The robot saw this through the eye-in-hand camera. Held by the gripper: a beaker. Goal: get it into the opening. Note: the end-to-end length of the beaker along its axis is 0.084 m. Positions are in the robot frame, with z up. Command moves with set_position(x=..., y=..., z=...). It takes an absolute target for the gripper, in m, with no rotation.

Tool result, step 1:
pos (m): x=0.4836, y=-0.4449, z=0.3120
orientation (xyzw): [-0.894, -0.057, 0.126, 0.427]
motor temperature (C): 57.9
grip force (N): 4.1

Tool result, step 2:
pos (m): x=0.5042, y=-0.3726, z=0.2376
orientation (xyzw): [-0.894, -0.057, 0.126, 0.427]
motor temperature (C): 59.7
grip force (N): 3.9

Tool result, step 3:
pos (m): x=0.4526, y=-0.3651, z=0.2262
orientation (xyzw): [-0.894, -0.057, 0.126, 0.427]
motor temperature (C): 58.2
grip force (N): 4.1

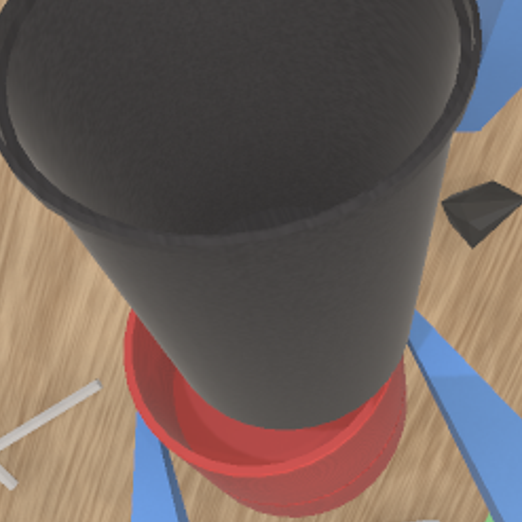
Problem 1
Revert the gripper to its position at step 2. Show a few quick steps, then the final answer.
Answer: Now at x=0.4526, y=-0.3651, z=0.2262
Move by x=0.0516, y=-0.0075, z=0.0114
x: 0.4526 + 0.0516 = 0.5042
y: -0.3651 - 0.0075 = -0.3726
z: 0.2262 + 0.0114 = 0.2376
So: set_position(x=0.5042, y=-0.3726, z=0.2376)
